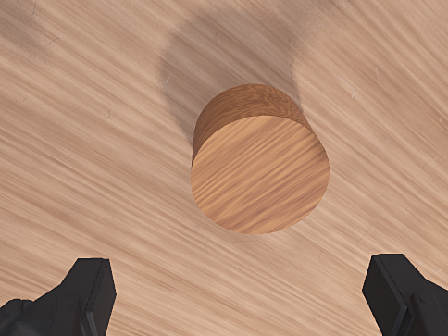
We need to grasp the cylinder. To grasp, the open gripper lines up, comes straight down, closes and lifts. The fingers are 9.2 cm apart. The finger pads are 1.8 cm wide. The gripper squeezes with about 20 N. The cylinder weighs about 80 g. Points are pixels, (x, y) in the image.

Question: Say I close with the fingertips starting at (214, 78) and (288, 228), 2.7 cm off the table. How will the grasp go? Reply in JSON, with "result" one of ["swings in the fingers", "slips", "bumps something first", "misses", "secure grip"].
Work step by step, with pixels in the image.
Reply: Way in: clear.
The fingers overlap it by 1.7 cm from their tips.
Width at the pads: 6.1 cm
Once gripped, the pads press on it head-on.
Weight: about 80 g
Center of mass: (254, 157), 0.0 cm horizontally from the middle of where it's gripped
The pads can hold that.
Answer: {"result": "secure grip"}
